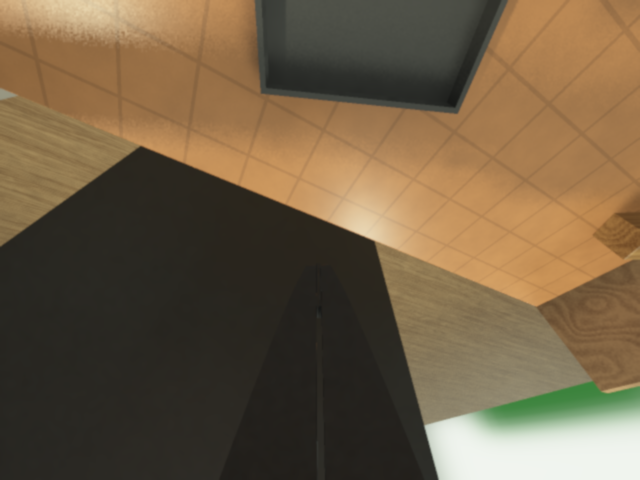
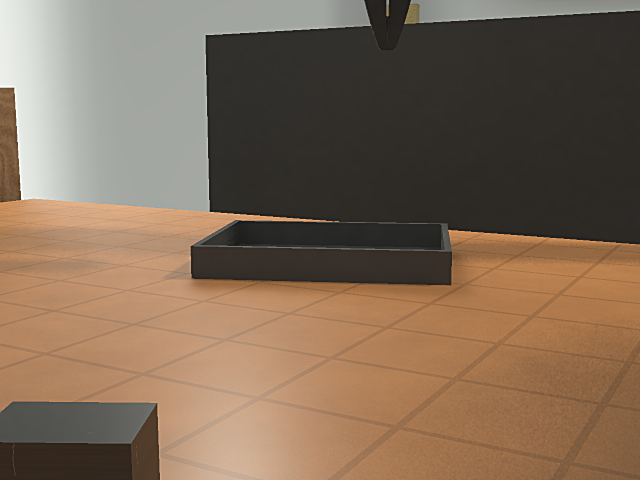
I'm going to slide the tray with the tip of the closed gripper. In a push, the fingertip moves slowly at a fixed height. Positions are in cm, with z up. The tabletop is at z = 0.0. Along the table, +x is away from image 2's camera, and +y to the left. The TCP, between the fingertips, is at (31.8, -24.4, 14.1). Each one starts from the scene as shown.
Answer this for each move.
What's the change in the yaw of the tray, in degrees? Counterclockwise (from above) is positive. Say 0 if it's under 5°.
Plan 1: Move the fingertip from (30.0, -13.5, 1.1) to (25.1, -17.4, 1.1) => 8
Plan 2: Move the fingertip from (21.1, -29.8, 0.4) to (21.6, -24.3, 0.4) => 0
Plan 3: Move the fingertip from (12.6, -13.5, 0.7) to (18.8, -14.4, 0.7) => -11
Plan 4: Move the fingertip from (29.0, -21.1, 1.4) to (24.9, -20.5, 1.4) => 0
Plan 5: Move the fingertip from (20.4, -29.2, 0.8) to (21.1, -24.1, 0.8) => 0
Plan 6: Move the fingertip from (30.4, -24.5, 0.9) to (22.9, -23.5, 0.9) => -16
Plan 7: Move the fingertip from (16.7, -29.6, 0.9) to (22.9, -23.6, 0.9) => 17
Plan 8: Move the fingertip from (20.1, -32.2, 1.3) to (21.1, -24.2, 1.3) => 0
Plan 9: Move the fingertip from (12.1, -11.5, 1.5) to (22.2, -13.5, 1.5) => -27
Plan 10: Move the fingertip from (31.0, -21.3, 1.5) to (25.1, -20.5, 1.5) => 0
